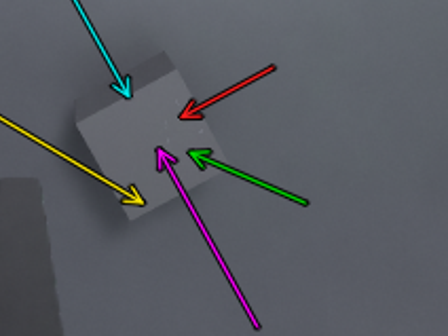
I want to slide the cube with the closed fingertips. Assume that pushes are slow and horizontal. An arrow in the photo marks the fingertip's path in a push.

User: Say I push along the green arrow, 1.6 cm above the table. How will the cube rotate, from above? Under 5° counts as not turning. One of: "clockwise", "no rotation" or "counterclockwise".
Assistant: counterclockwise
